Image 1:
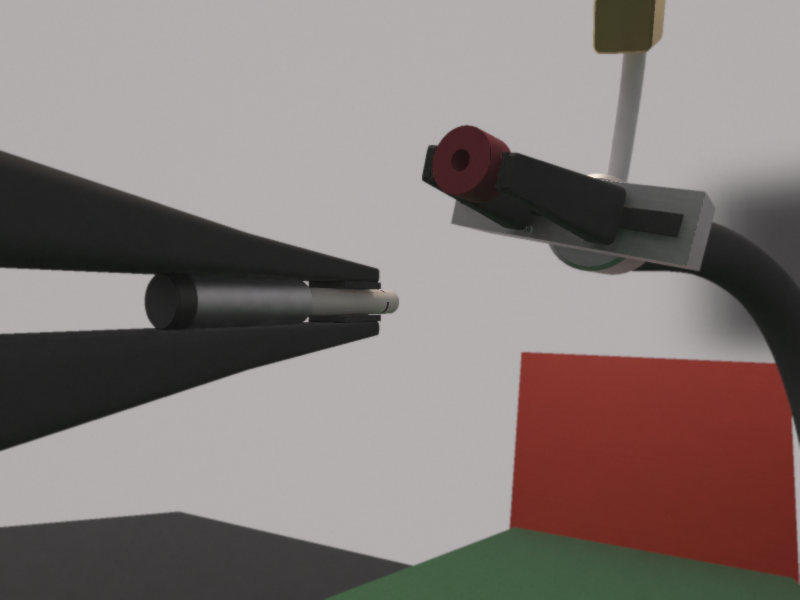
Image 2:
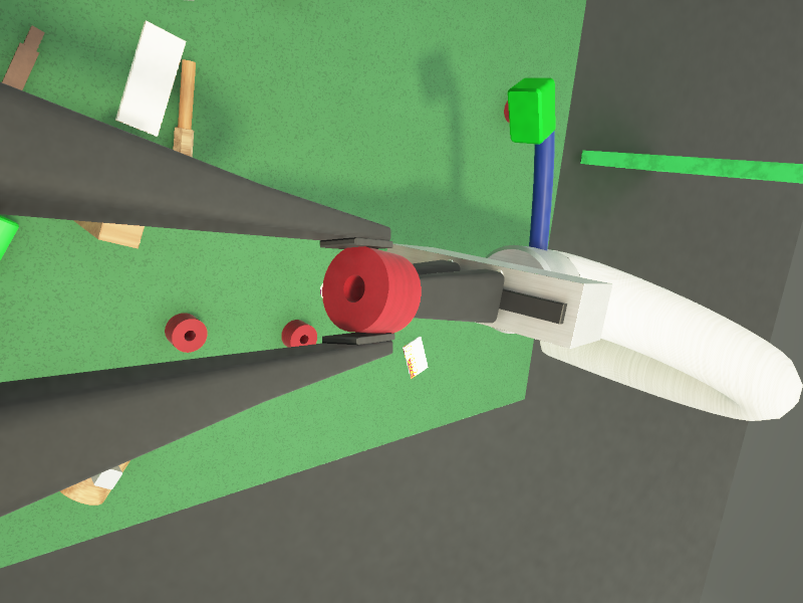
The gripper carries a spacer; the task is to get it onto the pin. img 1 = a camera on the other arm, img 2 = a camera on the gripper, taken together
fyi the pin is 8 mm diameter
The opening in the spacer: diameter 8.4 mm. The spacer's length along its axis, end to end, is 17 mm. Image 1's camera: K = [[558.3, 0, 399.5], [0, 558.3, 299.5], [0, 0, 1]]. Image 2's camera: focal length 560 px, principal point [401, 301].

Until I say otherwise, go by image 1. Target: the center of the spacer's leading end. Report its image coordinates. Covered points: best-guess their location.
[460, 160]

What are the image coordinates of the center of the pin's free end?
[389, 301]

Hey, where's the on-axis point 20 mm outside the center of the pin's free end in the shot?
[420, 301]

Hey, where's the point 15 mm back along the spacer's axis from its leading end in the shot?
[481, 169]

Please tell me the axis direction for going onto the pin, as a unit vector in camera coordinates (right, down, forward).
[-0.55, 0.00, -0.83]

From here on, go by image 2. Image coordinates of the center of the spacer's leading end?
[388, 293]

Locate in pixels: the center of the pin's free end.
[327, 291]

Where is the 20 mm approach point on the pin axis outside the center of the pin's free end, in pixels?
[292, 291]

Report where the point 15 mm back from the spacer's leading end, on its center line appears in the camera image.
[358, 289]

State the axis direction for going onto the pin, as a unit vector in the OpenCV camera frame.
[0.57, -0.03, 0.82]

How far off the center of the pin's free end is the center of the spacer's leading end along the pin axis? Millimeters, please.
30 mm

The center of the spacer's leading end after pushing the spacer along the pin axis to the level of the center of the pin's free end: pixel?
[436, 292]

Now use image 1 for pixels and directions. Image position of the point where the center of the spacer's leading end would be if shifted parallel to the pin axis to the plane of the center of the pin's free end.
[417, 140]

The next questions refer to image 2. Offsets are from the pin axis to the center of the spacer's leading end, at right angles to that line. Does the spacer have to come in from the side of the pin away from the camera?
No

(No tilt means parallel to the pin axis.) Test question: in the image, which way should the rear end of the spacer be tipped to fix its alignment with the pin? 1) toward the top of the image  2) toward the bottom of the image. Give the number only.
2

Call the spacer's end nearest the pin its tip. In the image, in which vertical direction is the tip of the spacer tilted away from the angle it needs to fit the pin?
Down
